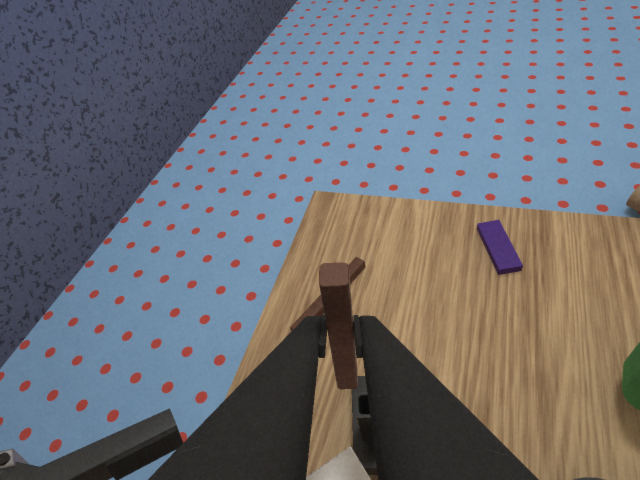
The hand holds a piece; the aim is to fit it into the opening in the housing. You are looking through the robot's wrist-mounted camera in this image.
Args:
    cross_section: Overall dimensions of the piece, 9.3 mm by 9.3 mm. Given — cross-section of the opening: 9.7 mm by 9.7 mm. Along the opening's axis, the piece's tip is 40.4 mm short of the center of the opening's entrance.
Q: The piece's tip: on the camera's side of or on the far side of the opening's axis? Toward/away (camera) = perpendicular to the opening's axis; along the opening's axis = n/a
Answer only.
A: Camera's side

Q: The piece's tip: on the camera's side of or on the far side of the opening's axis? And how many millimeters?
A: 2.5 mm to the camera's side

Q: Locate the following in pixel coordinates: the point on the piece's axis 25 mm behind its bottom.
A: [344, 353]

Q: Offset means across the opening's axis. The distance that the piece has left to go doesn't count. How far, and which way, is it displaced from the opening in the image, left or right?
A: 6.8 mm left

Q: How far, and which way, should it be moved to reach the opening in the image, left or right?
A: 6.8 mm right

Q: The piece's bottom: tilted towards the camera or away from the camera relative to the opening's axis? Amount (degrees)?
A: 1° away

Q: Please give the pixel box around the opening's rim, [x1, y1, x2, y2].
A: [358, 394, 378, 414]

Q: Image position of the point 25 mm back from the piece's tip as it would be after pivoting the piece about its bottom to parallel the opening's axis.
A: [340, 353]

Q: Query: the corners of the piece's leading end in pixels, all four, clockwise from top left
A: [336, 369], [357, 369], [358, 389], [337, 389]

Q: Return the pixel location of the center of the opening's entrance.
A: [368, 404]

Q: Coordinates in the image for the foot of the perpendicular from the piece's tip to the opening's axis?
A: [360, 370]

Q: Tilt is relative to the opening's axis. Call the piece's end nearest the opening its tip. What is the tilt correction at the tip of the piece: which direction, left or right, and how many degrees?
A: Right, 3°

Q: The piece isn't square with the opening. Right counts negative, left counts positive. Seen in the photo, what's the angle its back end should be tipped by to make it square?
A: 3°

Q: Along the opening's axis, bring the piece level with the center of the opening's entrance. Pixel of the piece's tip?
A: [356, 412]

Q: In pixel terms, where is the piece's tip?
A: [347, 379]

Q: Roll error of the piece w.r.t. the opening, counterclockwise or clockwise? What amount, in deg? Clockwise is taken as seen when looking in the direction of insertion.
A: 0°

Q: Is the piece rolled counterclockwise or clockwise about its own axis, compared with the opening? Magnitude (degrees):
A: 0°

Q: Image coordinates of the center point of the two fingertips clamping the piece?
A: [340, 320]
